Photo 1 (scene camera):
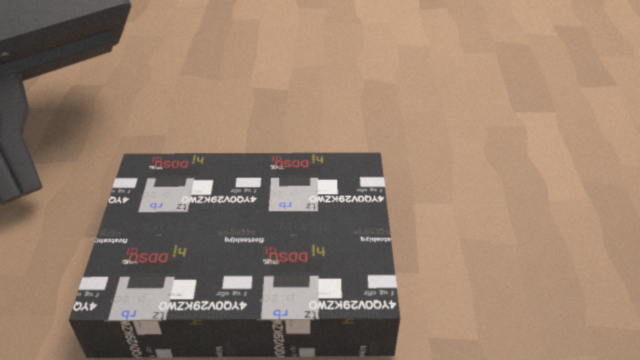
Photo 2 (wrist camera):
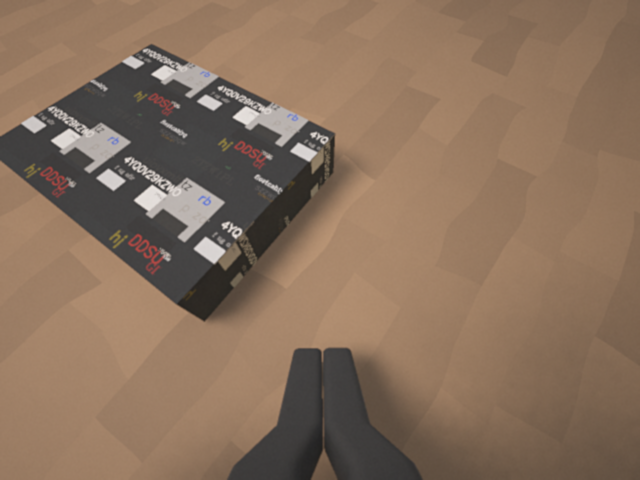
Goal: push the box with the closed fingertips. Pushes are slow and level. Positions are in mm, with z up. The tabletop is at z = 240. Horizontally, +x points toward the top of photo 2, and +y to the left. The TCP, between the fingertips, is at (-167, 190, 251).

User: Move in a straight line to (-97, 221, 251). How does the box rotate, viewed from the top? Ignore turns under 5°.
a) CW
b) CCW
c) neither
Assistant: b
